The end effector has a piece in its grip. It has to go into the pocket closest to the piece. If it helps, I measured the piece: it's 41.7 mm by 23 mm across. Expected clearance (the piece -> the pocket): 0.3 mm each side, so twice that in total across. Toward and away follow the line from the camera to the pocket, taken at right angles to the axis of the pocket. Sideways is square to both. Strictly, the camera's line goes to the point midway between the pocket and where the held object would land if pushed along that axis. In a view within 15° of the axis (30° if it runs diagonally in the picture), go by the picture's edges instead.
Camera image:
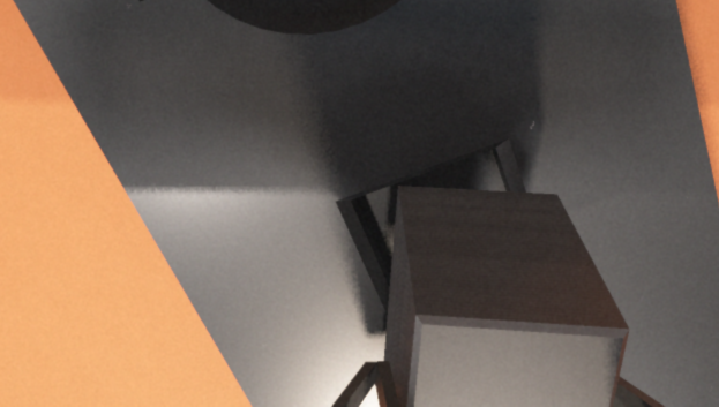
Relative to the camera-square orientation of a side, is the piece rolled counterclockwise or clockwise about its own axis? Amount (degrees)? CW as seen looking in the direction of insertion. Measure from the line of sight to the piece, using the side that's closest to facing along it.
17 deg clockwise
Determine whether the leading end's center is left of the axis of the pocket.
Yes
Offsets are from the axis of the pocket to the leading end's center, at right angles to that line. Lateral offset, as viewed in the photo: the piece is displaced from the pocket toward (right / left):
Left
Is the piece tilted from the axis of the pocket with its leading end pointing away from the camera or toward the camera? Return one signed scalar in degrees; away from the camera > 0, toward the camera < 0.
7
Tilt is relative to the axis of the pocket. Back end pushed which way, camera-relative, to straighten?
Away from the camera.
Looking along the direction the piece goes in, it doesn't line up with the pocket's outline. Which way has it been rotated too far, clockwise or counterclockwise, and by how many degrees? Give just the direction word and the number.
clockwise 24
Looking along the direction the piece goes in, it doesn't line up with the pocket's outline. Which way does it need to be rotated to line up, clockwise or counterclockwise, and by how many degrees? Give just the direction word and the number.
counterclockwise 24
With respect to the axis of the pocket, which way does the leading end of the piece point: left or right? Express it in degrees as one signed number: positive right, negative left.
4
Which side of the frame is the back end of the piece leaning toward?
Left
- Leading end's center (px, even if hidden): (461, 306)
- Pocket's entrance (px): (464, 282)
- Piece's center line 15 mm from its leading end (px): (475, 366)
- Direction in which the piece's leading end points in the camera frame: [0.11, -0.37, 0.92]
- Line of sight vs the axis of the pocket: 40 deg
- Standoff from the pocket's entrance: 5.7 mm
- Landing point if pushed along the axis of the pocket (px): (453, 283)
